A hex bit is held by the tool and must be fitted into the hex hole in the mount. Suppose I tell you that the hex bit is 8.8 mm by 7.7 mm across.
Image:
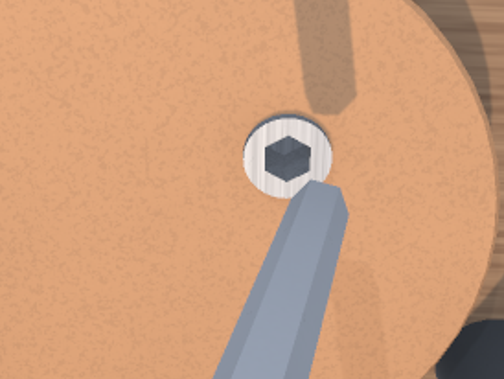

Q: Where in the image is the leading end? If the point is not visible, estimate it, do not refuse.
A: (320, 205)

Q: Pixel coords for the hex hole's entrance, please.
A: (287, 159)

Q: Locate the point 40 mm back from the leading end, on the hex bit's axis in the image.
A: (267, 361)

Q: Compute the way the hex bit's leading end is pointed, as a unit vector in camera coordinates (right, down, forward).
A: [0.24, -0.23, 0.94]

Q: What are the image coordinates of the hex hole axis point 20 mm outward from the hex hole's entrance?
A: (295, 219)

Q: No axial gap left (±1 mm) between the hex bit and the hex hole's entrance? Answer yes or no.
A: No

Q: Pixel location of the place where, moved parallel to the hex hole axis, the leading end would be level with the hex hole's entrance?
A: (309, 147)

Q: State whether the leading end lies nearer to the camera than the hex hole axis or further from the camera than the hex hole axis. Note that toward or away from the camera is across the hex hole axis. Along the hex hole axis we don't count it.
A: Nearer

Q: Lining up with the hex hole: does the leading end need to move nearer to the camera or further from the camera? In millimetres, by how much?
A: Further, 1.5 mm

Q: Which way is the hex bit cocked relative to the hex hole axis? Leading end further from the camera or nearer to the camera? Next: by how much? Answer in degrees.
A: Further, 9°

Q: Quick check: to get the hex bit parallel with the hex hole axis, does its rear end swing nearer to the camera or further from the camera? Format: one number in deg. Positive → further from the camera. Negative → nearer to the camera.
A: 9

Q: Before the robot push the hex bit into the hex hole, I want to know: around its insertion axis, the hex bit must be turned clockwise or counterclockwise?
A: Clockwise

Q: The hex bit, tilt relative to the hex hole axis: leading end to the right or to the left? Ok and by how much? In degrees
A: Right, 12°

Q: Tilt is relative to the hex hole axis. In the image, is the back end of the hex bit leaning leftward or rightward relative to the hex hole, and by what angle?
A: Leftward, 12°
